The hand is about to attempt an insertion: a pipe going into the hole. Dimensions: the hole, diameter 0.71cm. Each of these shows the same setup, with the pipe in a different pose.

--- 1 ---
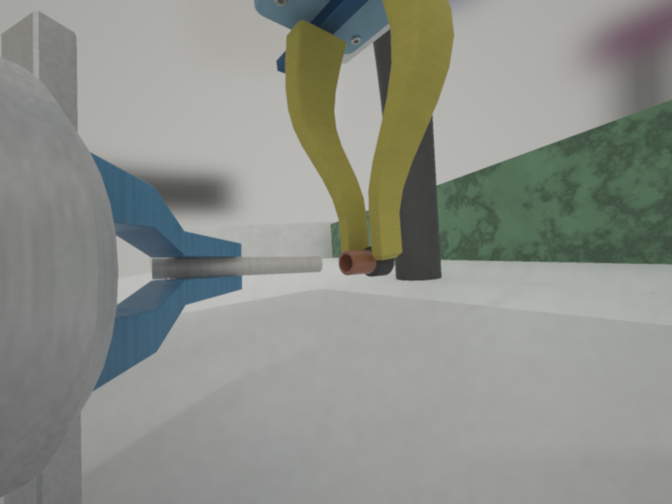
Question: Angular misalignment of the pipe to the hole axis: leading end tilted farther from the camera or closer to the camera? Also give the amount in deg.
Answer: 9.6° closer
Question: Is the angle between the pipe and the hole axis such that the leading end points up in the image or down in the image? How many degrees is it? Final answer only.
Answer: 1.2° down
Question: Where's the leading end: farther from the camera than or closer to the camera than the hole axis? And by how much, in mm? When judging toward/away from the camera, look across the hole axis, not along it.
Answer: 5.9 mm farther
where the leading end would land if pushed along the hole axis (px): [336, 263]
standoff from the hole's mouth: 8.8 mm

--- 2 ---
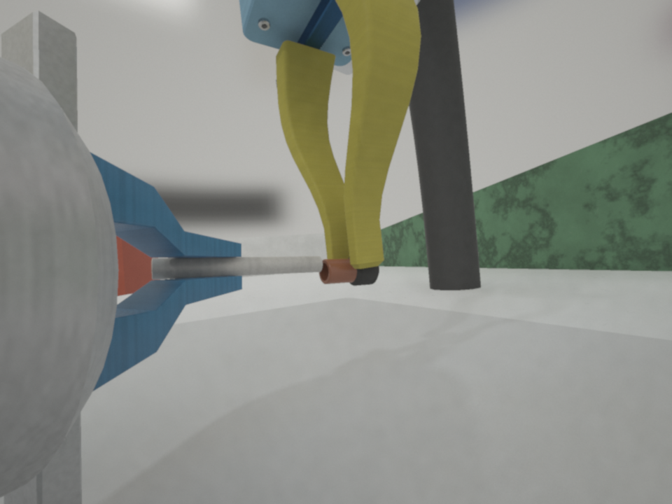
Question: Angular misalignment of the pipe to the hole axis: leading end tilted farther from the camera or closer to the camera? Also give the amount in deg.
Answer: 0.0°
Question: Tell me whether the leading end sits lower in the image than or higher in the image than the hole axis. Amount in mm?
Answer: 3.1 mm higher
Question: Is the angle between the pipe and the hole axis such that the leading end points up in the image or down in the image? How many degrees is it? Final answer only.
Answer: 0.0°
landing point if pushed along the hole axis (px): [323, 263]
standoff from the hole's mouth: 2.2 mm

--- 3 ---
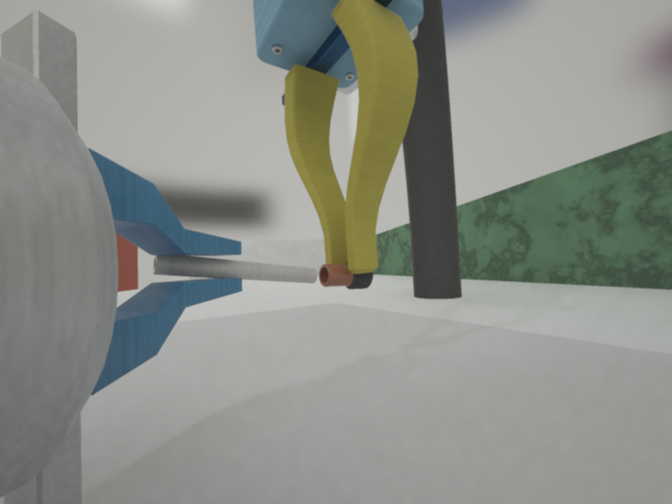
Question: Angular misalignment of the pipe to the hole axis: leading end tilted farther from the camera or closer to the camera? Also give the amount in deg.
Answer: 5.2° farther
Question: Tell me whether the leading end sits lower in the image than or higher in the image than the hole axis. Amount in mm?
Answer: 0.1 mm lower
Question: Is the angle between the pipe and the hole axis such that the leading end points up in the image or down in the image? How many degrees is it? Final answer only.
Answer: 3.9° down
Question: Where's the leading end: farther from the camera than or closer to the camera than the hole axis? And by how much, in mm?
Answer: 4.4 mm closer
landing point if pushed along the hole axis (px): [329, 275]
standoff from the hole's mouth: 7.8 mm

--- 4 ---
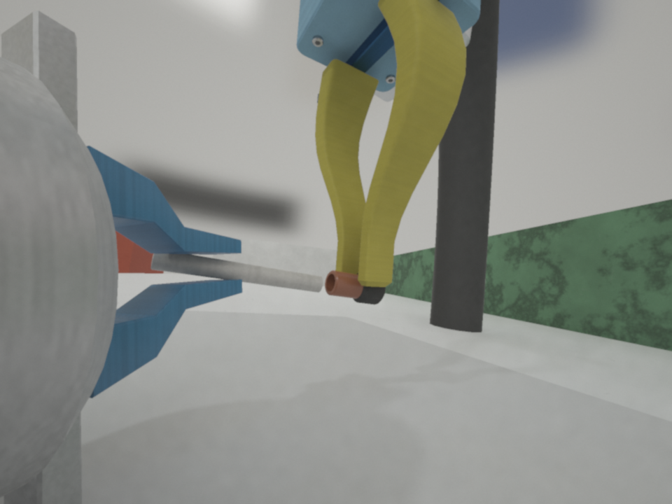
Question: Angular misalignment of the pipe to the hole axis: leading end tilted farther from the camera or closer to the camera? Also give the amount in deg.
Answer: 2.1° closer
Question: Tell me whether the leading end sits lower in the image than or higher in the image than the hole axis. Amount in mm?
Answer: 1.3 mm lower
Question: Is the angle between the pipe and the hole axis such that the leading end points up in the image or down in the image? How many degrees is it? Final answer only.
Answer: 0.2° down
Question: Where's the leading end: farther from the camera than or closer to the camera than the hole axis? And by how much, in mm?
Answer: 0.0 mm
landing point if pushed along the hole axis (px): [329, 285]
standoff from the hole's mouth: 4.7 mm

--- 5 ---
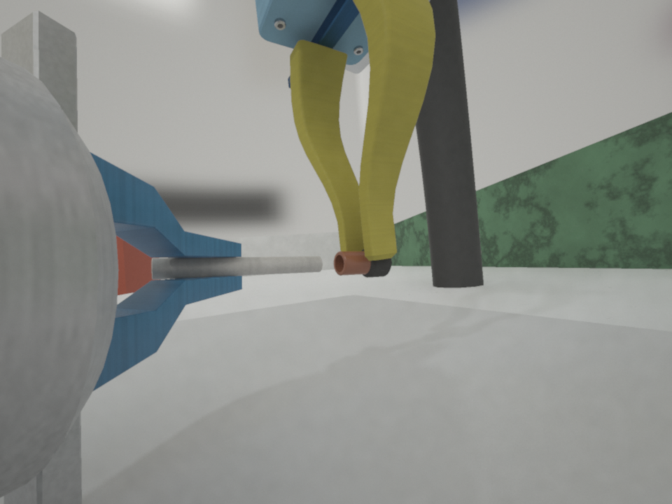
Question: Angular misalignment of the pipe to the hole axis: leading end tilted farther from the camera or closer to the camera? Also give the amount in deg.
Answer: 0.0°
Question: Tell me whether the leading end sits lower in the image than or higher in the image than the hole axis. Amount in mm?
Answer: 0.0 mm
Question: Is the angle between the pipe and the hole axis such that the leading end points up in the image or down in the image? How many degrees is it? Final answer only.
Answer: 0.0°
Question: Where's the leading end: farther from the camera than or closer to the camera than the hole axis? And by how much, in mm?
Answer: 0.0 mm
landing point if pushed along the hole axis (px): [339, 263]
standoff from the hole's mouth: 9.3 mm

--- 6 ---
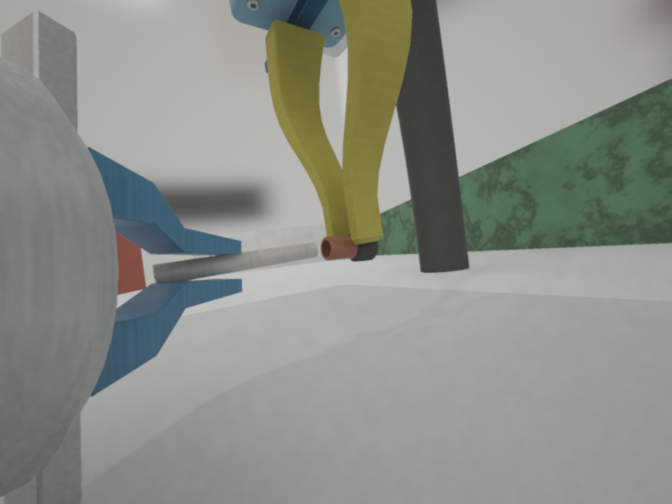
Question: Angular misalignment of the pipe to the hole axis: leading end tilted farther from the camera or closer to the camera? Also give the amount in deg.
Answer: 3.7° farther
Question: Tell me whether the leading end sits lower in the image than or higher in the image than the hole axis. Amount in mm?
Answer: 0.1 mm lower
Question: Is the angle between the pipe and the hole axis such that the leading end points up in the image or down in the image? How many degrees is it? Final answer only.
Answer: 4.8° up
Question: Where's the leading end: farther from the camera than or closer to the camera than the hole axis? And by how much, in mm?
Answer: 1.4 mm farther
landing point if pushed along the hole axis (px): [324, 249]
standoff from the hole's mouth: 4.9 mm

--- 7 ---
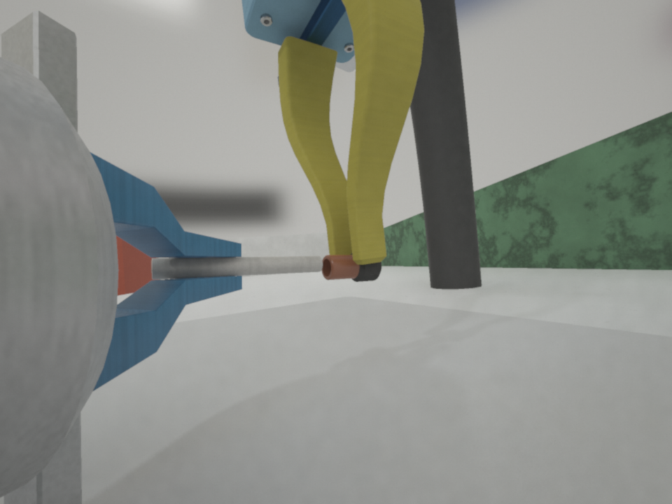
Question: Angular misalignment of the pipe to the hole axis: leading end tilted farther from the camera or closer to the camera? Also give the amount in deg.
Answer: 0.0°
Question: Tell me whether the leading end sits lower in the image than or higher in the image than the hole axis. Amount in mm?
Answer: 1.5 mm higher
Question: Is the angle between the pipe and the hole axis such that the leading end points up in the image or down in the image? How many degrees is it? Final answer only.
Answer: 0.1° up
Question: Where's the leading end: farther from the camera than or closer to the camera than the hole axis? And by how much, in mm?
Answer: 0.7 mm farther
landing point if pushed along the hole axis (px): [325, 263]
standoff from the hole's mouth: 3.0 mm

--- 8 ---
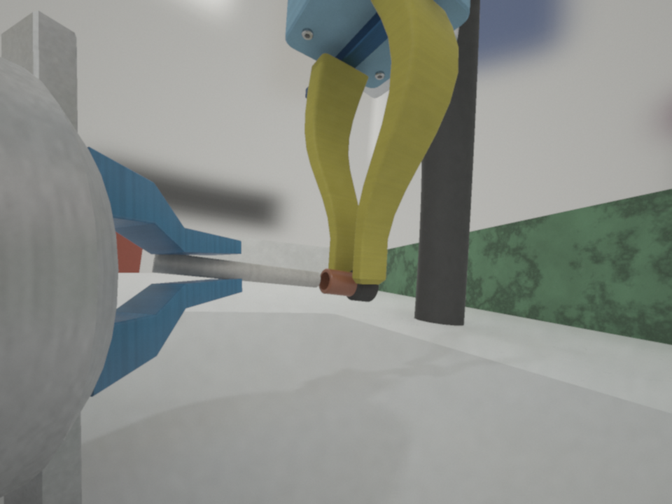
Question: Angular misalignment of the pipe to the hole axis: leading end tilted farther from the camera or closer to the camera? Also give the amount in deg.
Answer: 0.5° farther
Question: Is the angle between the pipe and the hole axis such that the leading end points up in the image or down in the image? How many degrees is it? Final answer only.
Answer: 1.3° up
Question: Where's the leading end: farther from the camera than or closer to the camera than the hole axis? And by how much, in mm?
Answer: 3.5 mm farther
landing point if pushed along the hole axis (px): [320, 280]
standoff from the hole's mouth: 1.7 mm
